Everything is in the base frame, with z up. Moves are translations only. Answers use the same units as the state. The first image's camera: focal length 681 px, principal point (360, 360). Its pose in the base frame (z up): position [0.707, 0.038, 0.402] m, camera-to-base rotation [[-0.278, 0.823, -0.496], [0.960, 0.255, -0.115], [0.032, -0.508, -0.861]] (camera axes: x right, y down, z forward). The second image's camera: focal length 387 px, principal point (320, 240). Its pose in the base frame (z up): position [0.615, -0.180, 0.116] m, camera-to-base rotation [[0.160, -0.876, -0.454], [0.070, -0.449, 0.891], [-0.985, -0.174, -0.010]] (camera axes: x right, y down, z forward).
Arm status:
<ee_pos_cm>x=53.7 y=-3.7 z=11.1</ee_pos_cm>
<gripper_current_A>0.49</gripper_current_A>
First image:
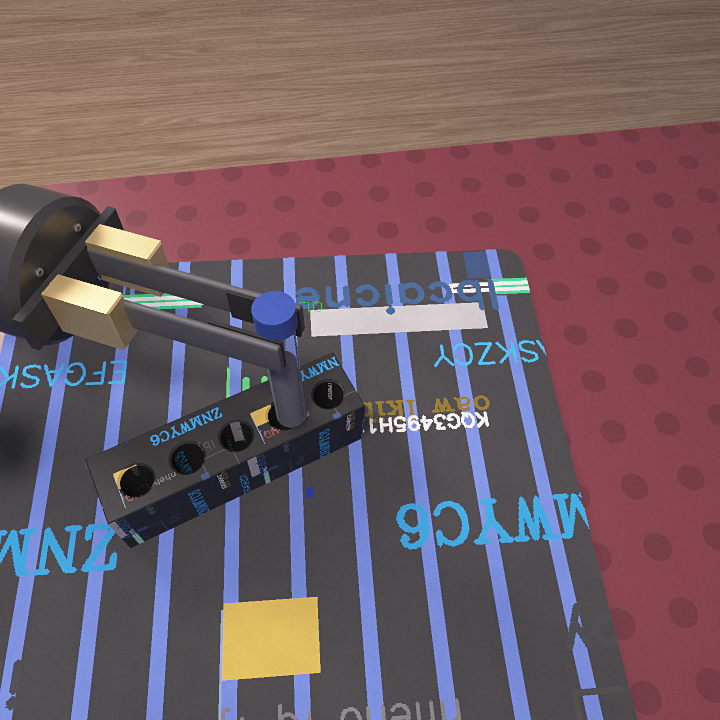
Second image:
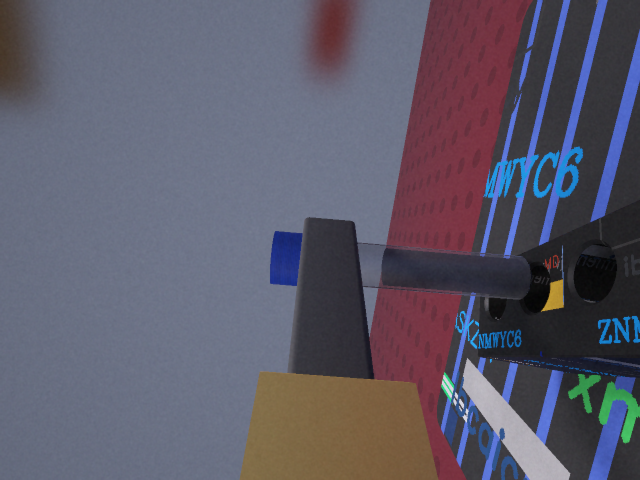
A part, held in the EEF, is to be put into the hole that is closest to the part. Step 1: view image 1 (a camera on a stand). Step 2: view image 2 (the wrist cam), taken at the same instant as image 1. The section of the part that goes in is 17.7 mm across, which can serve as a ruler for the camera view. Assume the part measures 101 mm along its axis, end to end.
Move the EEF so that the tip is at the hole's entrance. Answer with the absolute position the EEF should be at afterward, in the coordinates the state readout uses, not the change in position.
x=53.6 y=-4.3 z=10.8
